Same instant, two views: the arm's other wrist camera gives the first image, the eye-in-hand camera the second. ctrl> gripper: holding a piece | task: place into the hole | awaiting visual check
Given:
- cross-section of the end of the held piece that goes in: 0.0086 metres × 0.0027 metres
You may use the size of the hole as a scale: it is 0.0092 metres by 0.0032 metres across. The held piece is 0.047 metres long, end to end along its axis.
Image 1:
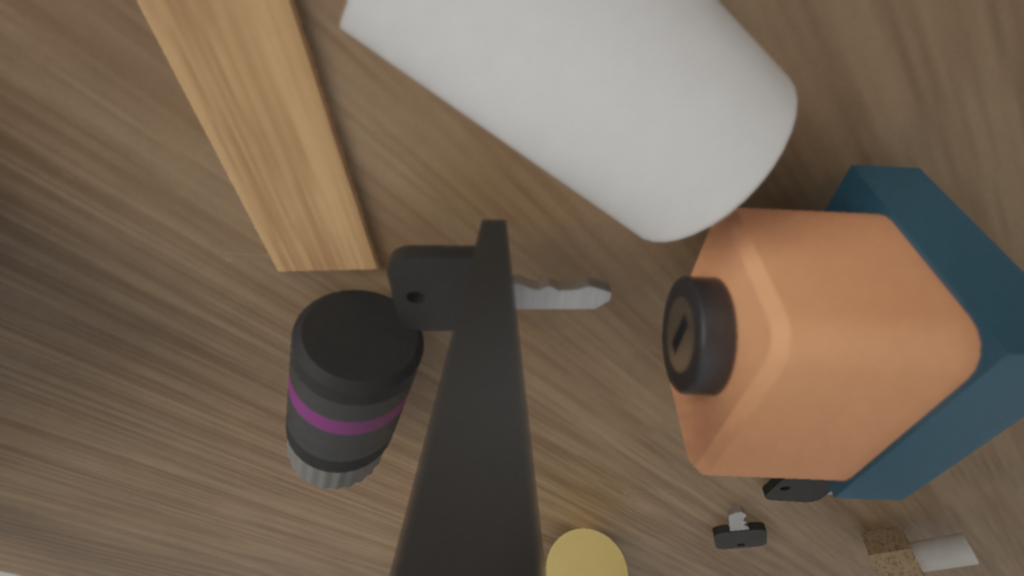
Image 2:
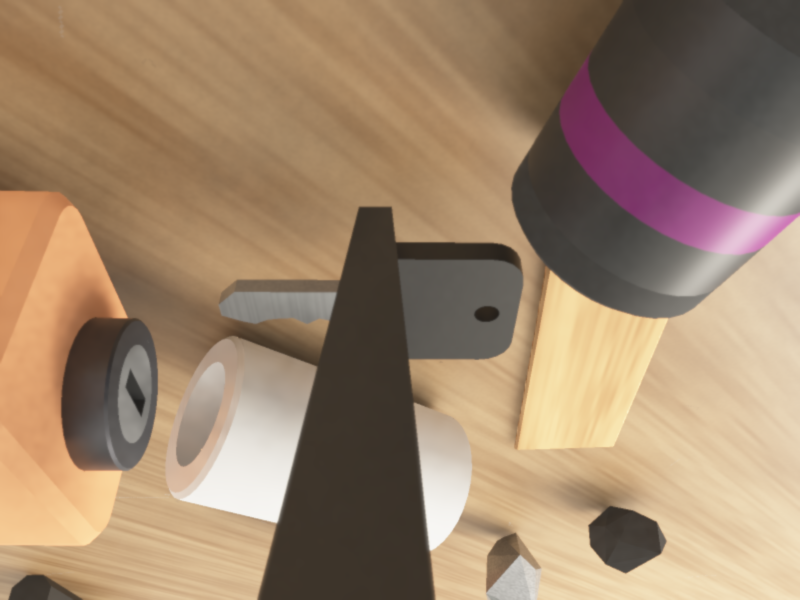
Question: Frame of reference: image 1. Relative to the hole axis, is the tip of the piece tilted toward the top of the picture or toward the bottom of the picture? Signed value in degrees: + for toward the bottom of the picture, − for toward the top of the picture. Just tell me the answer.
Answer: -2
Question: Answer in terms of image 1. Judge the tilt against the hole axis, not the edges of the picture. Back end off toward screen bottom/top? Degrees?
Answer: Toward screen bottom, 2°
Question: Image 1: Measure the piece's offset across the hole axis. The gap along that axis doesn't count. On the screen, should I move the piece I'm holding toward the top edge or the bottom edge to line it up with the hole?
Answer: bottom
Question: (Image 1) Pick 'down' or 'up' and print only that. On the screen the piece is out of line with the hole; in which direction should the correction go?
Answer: down
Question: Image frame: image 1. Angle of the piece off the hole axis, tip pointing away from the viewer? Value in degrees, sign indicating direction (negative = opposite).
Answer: -1
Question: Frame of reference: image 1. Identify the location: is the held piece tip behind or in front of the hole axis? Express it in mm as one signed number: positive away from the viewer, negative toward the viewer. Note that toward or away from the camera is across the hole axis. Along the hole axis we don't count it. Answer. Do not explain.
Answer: 12.4
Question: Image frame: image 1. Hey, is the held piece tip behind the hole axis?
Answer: Yes
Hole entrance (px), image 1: (679, 334)
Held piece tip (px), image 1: (609, 292)
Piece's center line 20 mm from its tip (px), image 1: (517, 291)
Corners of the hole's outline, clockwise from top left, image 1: (684, 312), (688, 325), (675, 355), (671, 342)
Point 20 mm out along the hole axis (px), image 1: (576, 330)
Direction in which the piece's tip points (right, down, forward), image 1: [1.00, 0.01, 0.00]
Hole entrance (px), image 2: (135, 393)
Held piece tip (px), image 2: (221, 303)
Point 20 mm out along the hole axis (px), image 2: (269, 394)
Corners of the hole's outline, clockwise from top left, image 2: (129, 367), (145, 399), (141, 417), (124, 387)
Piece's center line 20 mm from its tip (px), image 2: (347, 304)
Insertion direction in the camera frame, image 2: [-1.00, -0.02, -0.04]
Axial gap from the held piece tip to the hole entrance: 11.3 mm
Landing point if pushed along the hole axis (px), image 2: (149, 302)
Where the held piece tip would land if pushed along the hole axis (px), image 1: (661, 294)
